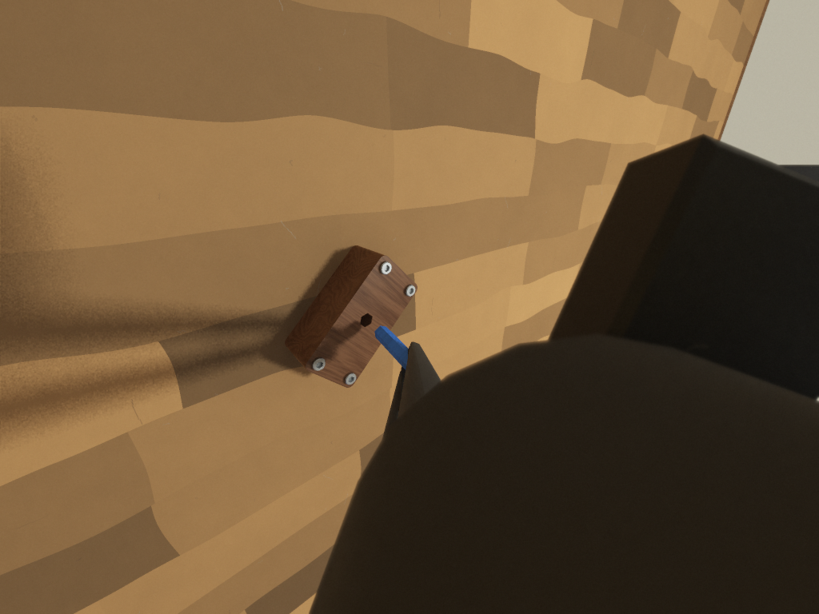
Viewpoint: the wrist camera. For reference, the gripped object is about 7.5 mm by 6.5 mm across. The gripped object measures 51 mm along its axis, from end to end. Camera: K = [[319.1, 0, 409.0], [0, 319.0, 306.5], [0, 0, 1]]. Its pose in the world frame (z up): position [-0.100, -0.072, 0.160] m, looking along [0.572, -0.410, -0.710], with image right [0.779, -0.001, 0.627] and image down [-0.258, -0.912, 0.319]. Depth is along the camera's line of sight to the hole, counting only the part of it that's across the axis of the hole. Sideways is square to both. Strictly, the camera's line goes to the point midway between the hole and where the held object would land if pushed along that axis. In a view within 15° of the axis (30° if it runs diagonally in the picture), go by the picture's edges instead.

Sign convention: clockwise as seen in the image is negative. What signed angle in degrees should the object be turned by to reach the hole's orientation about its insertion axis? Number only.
-22
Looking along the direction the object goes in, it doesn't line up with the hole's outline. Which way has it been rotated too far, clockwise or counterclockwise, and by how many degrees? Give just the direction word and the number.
counterclockwise 22
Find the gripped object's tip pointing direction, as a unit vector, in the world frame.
[0.11, 0.09, -0.99]
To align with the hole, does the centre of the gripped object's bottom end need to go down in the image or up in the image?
Up
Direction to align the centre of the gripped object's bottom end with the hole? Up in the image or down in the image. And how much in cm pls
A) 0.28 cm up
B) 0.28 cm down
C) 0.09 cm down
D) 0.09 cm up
D
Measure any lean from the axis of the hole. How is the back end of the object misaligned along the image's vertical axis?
Tilted down
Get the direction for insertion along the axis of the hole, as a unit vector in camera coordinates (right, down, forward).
[-0.63, -0.32, 0.71]
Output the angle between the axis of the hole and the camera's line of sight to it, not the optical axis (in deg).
39°
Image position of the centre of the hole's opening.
[366, 320]
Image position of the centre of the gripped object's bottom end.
[380, 331]
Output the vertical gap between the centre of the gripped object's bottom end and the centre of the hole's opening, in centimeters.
1.39 cm
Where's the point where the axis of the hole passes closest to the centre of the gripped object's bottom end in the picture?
[381, 330]
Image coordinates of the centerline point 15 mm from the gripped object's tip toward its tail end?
[396, 347]
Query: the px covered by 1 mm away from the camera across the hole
1.5
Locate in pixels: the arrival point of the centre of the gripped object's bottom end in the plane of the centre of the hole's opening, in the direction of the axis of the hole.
[366, 322]
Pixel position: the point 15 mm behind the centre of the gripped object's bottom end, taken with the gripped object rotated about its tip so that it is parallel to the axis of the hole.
[399, 344]
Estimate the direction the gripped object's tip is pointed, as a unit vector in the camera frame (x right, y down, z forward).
[-0.53, -0.43, 0.73]
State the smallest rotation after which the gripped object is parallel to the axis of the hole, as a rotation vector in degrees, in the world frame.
[-5, 6, 0]
